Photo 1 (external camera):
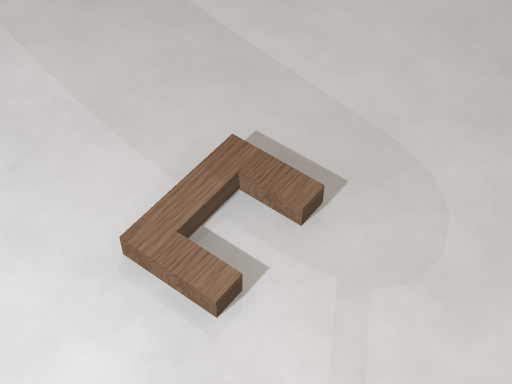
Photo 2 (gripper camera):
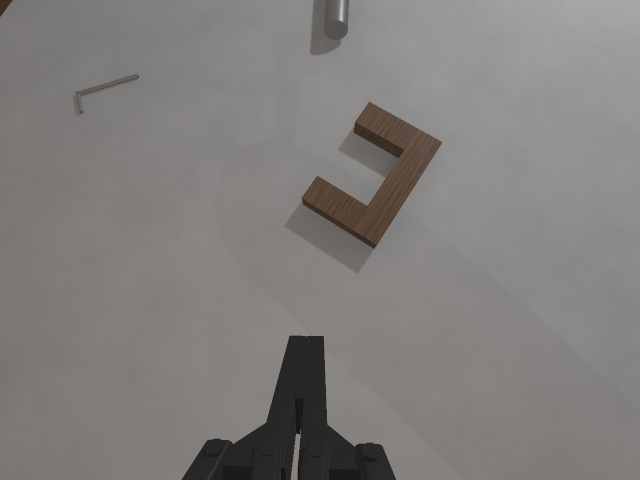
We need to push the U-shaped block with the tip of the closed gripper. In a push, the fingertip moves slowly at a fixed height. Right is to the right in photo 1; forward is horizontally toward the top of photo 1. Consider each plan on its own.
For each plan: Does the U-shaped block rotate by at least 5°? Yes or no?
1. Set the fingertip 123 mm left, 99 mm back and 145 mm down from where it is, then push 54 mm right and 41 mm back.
No
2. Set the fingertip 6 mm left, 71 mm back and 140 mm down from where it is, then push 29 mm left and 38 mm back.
No
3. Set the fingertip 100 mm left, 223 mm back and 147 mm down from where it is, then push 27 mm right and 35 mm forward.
Yes
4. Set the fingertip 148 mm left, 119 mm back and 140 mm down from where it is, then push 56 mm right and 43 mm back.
Yes
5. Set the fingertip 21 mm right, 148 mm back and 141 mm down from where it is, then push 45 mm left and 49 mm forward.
Yes
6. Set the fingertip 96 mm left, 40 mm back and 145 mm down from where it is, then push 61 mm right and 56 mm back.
Yes
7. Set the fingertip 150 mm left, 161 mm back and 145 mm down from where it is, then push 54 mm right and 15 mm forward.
Yes
